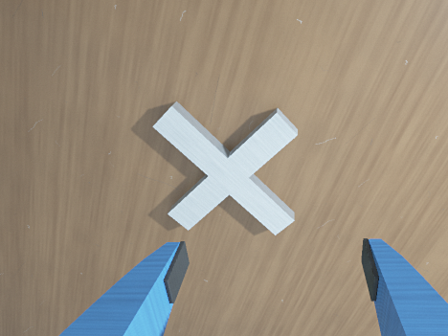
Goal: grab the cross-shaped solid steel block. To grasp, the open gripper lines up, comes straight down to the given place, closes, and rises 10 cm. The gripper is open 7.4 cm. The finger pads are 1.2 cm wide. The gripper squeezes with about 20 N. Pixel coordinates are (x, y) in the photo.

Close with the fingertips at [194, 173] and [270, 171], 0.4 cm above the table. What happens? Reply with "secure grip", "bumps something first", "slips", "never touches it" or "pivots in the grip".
secure grip
